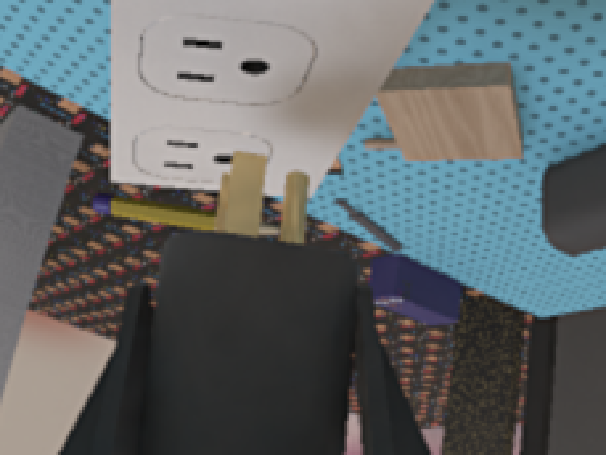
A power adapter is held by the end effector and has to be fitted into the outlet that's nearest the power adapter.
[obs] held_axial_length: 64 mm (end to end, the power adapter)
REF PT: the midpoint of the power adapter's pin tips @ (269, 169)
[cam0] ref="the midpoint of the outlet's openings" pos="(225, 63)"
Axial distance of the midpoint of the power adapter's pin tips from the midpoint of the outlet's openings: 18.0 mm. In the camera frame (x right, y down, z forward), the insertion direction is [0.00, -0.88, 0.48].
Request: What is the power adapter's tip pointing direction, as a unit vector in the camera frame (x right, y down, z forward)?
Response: [0.09, -0.89, 0.44]

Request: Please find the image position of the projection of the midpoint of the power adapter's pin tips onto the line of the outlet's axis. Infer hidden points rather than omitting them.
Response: (221, 146)

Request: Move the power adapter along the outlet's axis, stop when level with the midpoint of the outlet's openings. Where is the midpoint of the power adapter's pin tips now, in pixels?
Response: (270, 89)

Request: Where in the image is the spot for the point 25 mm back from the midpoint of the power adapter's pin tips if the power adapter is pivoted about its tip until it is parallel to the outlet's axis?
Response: (267, 292)

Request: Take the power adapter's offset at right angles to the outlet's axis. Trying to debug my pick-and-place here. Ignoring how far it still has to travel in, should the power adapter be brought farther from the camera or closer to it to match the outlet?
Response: Closer

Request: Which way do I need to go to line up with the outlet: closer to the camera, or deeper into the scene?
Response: Closer to the camera.

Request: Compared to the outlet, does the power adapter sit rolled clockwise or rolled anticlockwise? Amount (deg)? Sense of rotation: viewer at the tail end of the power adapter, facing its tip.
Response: 2.5 deg clockwise

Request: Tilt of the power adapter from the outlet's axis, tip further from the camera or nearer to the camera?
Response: Nearer

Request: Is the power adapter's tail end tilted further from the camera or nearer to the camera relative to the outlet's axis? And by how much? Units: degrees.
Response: 3.2 deg further

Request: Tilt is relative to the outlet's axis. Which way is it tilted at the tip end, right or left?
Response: right

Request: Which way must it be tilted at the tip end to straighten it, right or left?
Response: left
